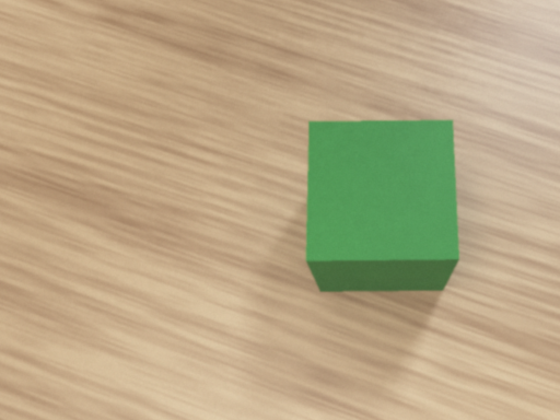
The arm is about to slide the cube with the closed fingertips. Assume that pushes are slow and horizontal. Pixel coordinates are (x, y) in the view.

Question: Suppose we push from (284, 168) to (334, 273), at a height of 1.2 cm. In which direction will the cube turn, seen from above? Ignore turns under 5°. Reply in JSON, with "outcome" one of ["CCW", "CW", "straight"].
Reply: {"outcome": "CCW"}

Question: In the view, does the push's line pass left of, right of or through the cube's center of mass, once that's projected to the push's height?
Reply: Left of it

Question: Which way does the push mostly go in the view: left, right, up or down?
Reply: down
